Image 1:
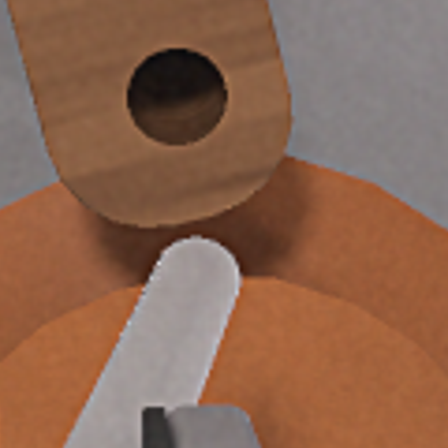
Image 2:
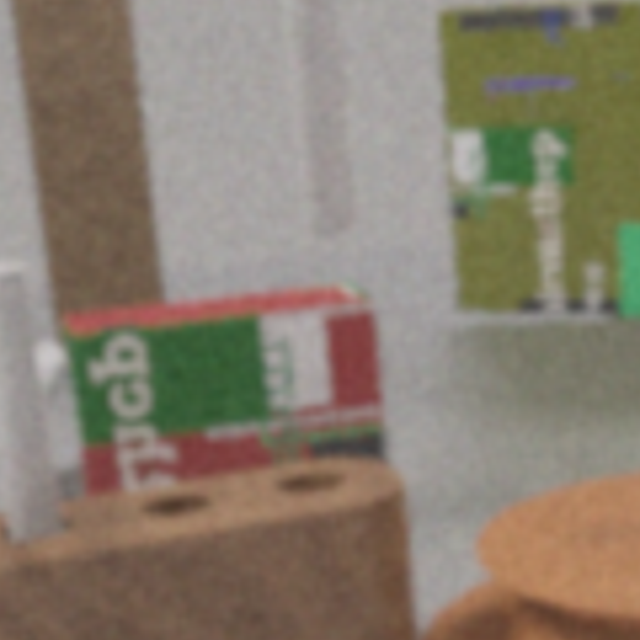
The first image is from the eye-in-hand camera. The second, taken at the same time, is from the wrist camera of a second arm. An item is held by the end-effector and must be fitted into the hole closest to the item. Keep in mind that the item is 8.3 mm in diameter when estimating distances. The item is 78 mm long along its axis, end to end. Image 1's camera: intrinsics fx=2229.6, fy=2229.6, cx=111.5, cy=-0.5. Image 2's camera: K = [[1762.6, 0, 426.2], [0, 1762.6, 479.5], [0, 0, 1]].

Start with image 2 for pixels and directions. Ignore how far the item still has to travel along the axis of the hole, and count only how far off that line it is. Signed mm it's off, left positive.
-7 mm
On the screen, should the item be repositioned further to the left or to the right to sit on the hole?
It should be repositioned further to the left.
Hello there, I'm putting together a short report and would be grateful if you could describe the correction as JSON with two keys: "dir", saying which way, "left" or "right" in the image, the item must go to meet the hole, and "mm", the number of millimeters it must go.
{"dir": "left", "mm": 7}
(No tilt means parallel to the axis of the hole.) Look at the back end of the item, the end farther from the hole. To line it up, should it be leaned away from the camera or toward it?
Away
